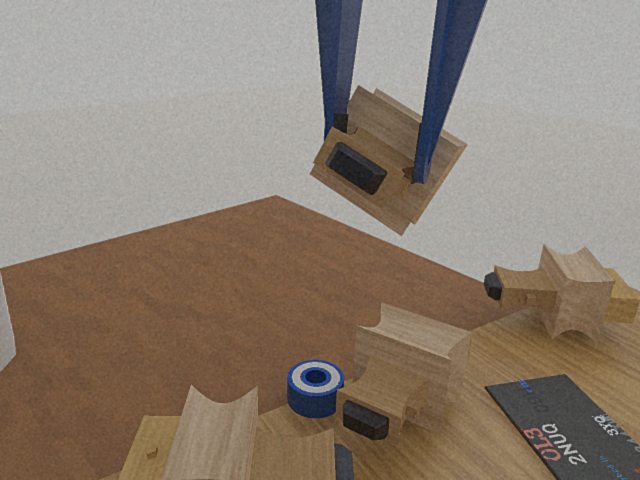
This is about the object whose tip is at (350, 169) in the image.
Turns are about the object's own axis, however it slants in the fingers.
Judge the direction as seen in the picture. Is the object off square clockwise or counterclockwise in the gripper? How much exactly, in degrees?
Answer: Clockwise, 24.5°

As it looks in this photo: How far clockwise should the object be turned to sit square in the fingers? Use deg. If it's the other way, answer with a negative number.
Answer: -24.5
